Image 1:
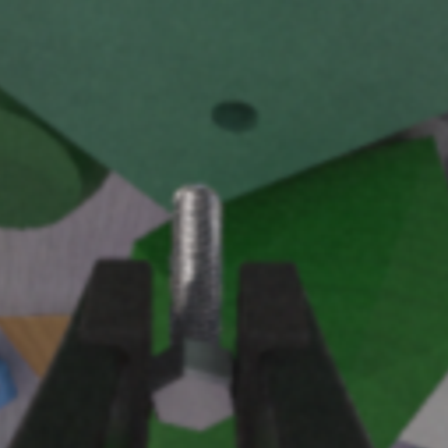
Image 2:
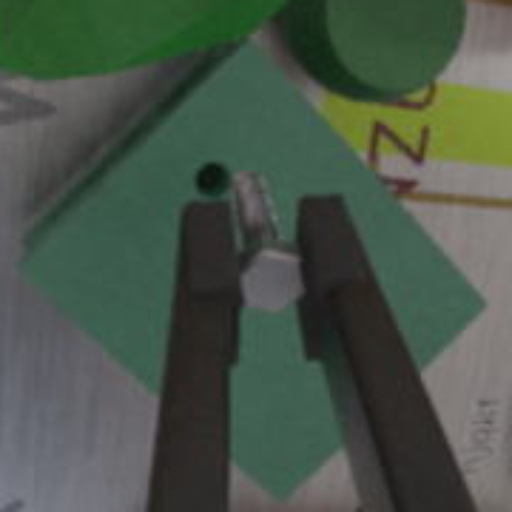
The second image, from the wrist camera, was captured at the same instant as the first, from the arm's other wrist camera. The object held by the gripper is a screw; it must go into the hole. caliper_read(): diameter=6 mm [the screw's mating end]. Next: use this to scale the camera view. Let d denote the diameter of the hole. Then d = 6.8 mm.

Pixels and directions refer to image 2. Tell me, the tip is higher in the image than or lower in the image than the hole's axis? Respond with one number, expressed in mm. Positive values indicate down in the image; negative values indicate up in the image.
-1.5

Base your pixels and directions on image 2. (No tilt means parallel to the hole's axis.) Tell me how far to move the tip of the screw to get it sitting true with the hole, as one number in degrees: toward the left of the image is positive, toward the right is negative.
5.1°

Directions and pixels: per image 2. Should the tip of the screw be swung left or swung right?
It should be swung left.

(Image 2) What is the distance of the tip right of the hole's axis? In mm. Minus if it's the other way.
3.6

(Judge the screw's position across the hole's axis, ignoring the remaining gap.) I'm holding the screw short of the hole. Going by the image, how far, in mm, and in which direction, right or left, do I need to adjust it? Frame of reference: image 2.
3.6 mm, left

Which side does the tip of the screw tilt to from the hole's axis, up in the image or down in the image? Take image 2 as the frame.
up

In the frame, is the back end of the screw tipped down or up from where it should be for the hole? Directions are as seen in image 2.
down

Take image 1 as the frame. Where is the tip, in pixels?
(197, 201)

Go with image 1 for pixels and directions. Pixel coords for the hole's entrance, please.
(235, 116)

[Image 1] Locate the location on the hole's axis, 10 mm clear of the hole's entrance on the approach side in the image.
(228, 176)

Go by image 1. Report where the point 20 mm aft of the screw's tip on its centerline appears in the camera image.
(194, 314)

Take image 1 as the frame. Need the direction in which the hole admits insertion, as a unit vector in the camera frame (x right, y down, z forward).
[0.11, -0.82, 0.57]

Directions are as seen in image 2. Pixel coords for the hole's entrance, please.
(213, 180)

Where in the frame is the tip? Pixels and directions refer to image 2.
(246, 185)

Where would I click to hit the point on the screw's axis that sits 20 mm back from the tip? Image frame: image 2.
(260, 239)

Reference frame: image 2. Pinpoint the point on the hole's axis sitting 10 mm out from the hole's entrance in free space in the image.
(222, 190)

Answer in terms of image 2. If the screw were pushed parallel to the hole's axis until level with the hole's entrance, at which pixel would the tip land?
(232, 172)

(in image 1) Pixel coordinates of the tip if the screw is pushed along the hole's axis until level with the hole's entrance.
(208, 120)
